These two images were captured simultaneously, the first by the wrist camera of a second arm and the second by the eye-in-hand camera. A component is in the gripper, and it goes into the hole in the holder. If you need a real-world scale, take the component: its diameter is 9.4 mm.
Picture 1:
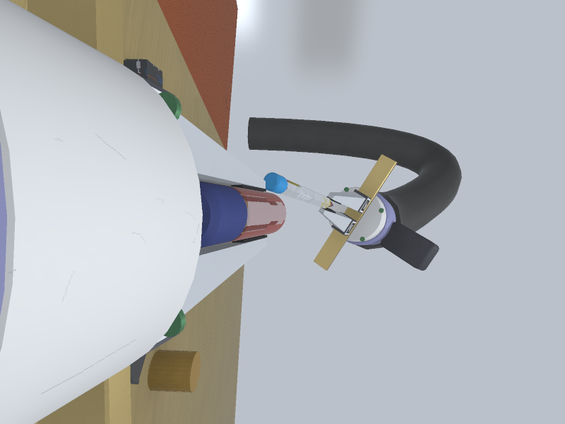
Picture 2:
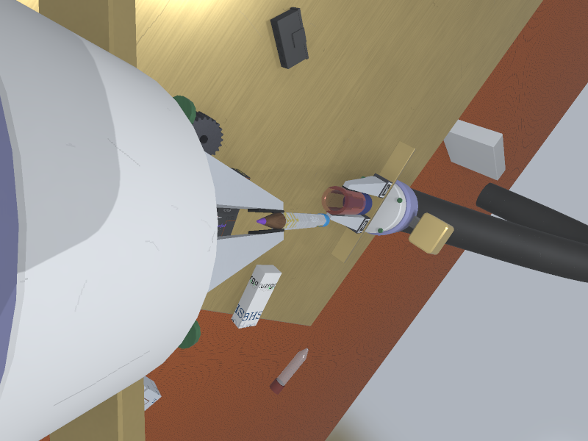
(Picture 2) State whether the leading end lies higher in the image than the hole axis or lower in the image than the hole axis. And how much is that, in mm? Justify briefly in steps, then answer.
Leading end at (323, 220), hole at (334, 200)
Gap along the axis ≈ 3.3 mm
Pushed straight in, it lands at (325, 220)
Its miss has a component of 20.1 px down in the image
Scale that way ≈ 1.41 px/mm
Offset = 20.1 / 1.41 = 14.3 mm
So: Lower, 14.3 mm

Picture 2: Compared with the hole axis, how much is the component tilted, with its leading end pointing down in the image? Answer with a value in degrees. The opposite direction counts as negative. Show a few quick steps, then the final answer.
Leading end at (323, 220)
50 mm back along its center line: (303, 220)
If it were straight, that would be at (290, 221)
The difference has a component of 1.4 px up in the image
At about 1.74 px/mm, that's 1.4 / 1.74 = 0.8 mm
Its rear end leans asin(0.8 / 50) = 1° that way, so its leading end points down in the image
So: +1

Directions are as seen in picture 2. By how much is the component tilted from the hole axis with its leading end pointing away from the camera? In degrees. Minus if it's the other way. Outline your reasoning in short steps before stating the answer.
Leading end at (323, 220)
50 mm back along its center line: (303, 220)
If it were straight, that would be at (290, 221)
The difference has a component of 12.2 px closer to the camera
At about 1.56 px/mm, that's 12.2 / 1.56 = 7.8 mm
Its rear end leans asin(7.8 / 50) = 9° that way, so its leading end points farther from the camera
So: +9

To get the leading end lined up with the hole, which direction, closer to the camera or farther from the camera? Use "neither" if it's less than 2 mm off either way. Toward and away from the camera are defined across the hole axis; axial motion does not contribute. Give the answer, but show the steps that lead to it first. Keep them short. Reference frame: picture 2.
Picture 2: leading end at (323, 220), hole at (334, 200)
Picture 1: leading end at (270, 181), hole at (266, 213)
Let g be the gap along the axis, d the offset away from picture 2's camera, and s the offset downward in picture 2
s ≈ 14.3 mm
In picture 2 it looks 6.1 mm out along the axis: 0.35 g + 0.93 d - 0.08 s = 6.1
In picture 1 it looks 2.4 mm out along the axis: 0.34 g - 0.82 d + 0.46 s = 2.4
Solving: g = 3.4 mm, d = 6.5 mm
So: Closer

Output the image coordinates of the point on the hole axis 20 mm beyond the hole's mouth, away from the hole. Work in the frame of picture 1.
(278, 213)

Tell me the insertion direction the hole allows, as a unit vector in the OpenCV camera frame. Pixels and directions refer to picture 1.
[-0.29, 0.01, -0.96]

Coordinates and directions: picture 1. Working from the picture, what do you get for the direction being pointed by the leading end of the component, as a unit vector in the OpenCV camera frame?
[-0.41, -0.08, -0.91]

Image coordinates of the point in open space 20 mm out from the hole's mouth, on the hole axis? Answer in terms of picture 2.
(324, 199)

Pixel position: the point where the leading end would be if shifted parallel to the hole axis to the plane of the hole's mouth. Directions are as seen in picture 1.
(268, 180)
